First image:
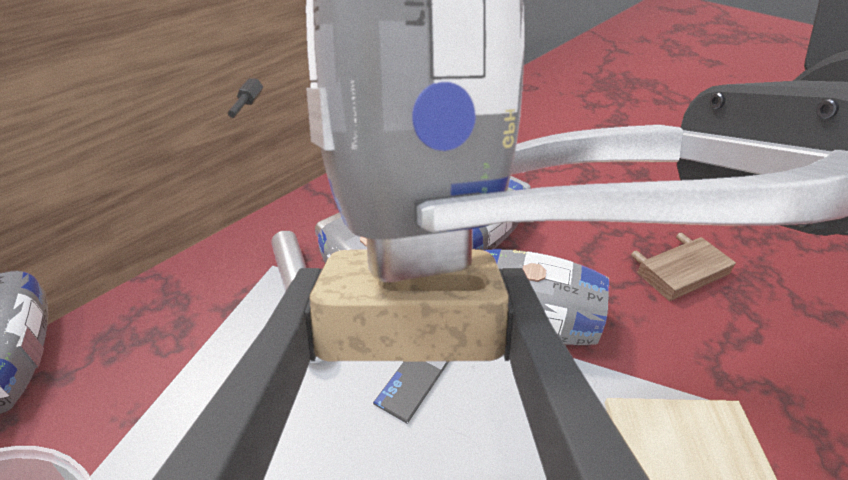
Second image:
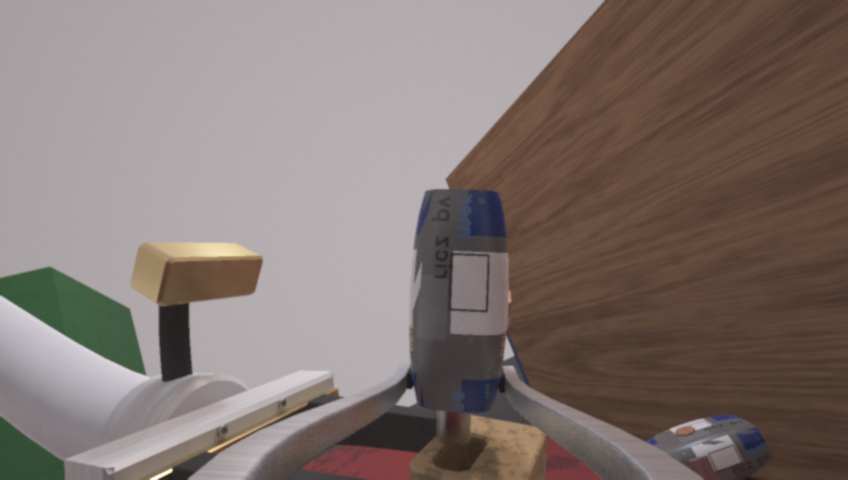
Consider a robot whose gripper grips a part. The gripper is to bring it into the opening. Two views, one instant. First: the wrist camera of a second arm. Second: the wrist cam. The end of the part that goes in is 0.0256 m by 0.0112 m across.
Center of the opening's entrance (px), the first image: (433, 279)
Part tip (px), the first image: (420, 269)
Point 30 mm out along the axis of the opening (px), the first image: (434, 163)
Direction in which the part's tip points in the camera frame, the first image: [0.02, 0.96, 0.29]
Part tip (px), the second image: (453, 429)
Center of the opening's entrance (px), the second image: (462, 449)
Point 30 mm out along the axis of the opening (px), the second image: (461, 360)
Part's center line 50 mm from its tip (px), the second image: (458, 286)
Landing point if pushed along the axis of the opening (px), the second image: (453, 443)
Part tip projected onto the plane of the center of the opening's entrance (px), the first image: (420, 287)

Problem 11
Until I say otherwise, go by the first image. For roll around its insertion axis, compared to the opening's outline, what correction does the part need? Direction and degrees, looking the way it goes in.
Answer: Clockwise 21°

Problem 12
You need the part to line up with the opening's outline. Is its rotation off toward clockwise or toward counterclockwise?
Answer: It's off toward counterclockwise.

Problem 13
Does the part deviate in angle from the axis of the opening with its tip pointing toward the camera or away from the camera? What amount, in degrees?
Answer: Toward, 2 degrees

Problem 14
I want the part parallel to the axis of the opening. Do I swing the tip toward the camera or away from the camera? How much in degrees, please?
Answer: Away, 2 degrees

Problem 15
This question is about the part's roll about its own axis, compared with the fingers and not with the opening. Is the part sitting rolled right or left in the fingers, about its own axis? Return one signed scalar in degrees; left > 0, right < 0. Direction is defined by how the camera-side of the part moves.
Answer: -1

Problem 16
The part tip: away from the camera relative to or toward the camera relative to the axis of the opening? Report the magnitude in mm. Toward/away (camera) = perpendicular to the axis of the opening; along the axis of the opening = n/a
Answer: Toward, 4 mm

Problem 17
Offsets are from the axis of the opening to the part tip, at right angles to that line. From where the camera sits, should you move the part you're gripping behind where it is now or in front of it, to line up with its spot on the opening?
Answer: Behind

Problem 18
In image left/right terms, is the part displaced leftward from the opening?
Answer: Yes

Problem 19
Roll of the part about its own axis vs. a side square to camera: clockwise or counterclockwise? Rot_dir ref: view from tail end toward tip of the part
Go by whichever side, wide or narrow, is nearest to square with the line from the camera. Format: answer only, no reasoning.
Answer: Counterclockwise

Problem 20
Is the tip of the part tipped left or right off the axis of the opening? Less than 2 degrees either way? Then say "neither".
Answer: neither

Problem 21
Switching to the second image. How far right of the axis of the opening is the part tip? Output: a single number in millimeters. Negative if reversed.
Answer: -3
